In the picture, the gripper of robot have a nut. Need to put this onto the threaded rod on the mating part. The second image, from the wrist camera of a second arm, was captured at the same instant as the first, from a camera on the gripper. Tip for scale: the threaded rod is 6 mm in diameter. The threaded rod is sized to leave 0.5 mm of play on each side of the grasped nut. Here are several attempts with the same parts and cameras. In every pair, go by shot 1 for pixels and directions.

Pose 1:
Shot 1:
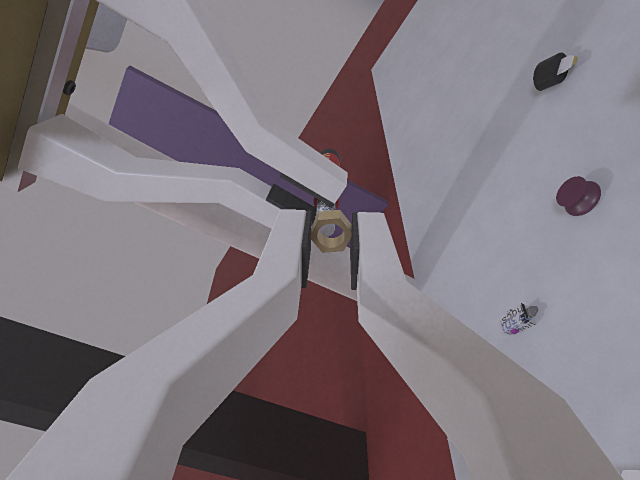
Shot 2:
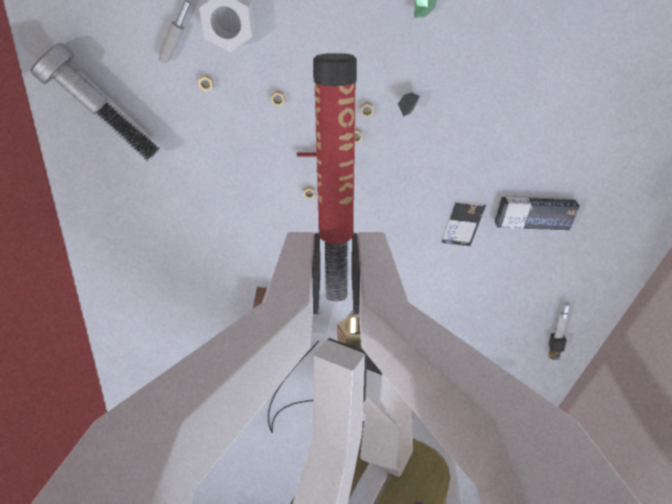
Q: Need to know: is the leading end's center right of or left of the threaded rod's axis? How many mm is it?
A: right, 1.8 mm
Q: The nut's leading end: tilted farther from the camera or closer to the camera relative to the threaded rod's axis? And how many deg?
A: 0 deg
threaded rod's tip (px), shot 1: [324, 228]

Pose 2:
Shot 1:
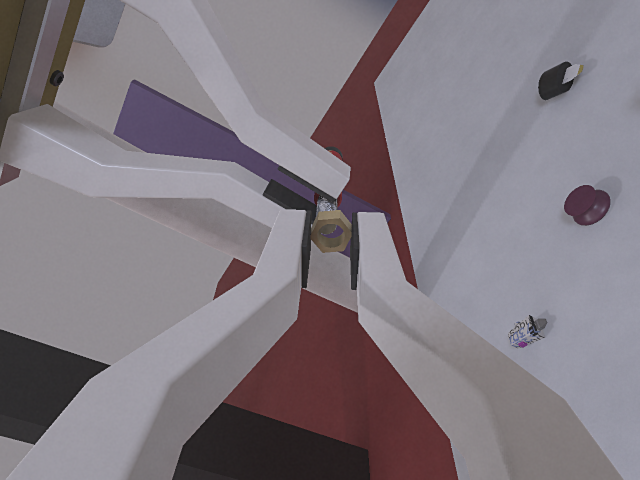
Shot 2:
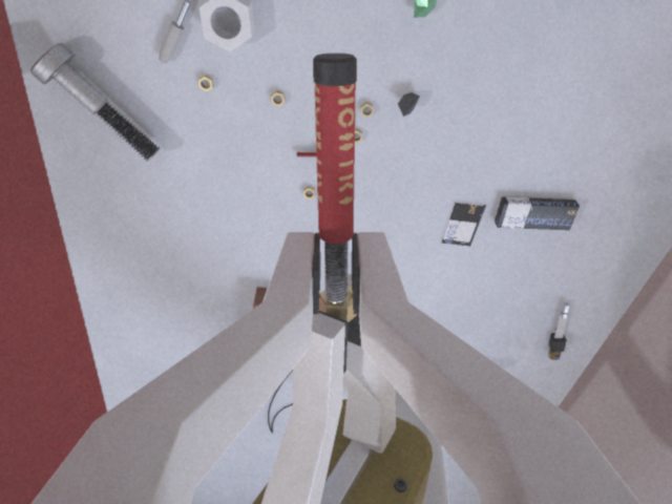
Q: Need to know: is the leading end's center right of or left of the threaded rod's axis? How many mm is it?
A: right, 1.5 mm
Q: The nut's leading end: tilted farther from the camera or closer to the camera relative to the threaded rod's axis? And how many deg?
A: closer, 2 deg
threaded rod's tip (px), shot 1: [325, 225]

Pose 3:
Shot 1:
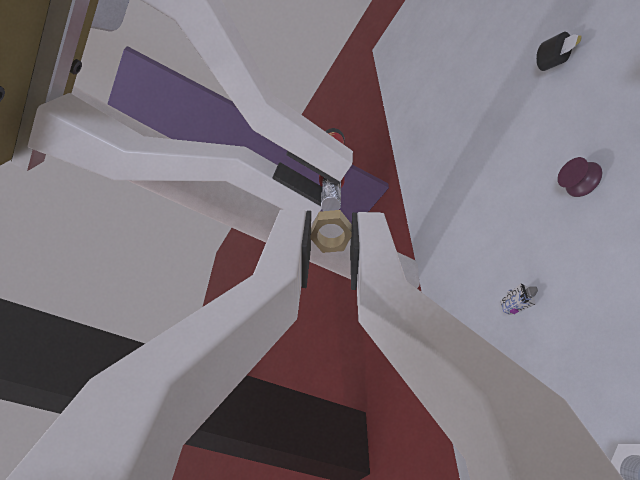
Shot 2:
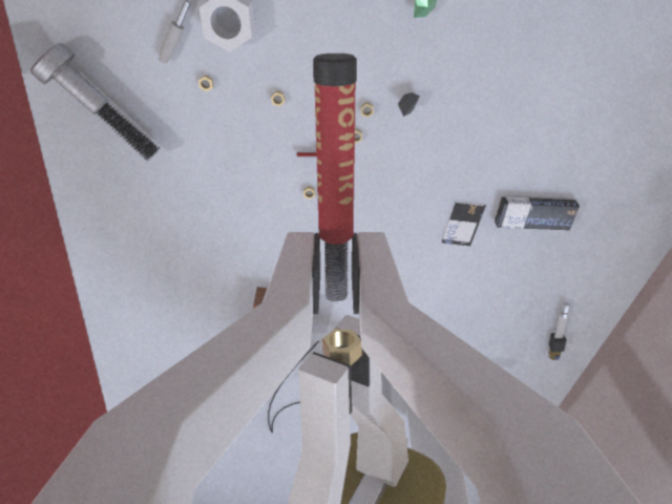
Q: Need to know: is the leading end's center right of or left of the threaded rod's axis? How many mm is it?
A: right, 0.4 mm
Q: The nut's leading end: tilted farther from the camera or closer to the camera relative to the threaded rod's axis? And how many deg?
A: farther, 2 deg
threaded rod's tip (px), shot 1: [330, 205]

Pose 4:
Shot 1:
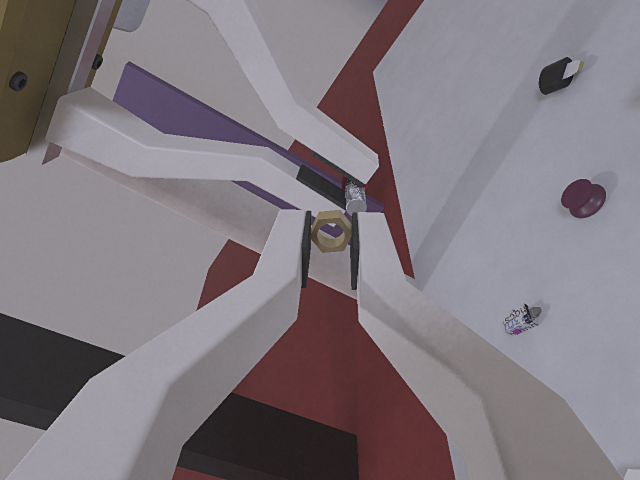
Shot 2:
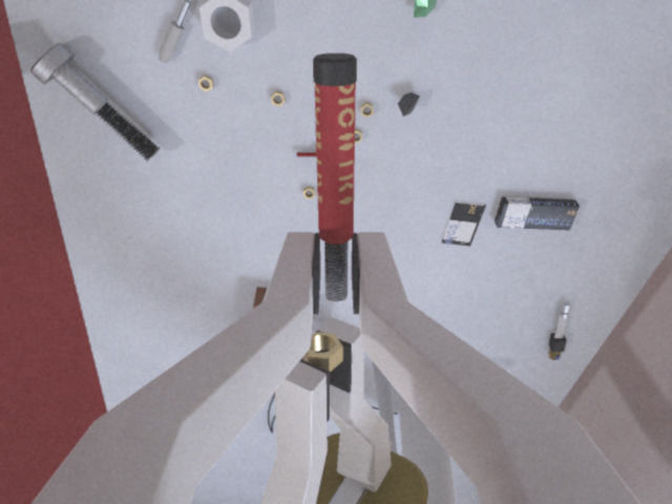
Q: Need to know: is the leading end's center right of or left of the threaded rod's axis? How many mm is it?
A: left, 6.9 mm
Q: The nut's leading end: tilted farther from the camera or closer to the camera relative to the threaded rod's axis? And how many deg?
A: farther, 1 deg
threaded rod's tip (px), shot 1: [356, 208]
